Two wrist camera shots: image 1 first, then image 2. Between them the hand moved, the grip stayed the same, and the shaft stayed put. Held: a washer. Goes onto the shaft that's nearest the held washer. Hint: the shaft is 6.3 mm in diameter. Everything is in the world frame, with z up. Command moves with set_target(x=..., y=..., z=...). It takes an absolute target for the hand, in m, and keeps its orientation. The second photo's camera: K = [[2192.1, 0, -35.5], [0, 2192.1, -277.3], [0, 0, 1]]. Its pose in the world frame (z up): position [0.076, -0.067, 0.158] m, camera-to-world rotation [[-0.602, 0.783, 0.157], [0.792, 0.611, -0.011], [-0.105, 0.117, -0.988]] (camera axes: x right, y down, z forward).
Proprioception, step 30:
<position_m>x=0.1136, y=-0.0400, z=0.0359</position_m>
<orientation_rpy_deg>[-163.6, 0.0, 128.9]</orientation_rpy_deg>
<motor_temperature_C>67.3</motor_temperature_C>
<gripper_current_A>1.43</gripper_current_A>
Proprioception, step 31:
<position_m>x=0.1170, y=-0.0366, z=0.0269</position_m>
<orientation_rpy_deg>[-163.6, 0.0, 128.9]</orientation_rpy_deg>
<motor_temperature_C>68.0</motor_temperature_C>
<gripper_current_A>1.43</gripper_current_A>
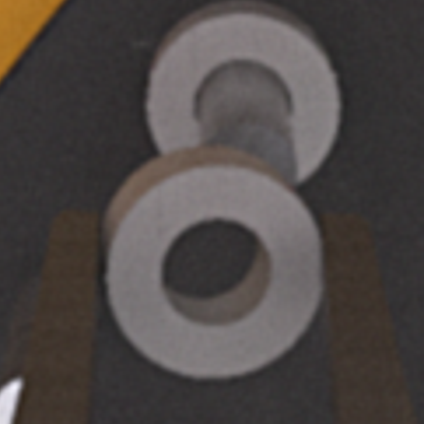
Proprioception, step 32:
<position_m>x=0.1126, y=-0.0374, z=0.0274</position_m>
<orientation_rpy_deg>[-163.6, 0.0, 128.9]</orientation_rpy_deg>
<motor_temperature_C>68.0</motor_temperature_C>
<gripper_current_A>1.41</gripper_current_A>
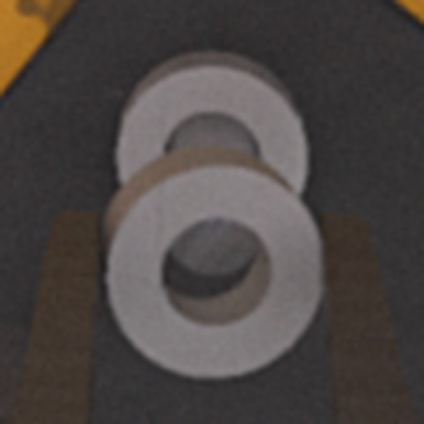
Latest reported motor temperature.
68.0 C
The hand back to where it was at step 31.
set_target(x=0.1170, y=-0.0366, z=0.0269)
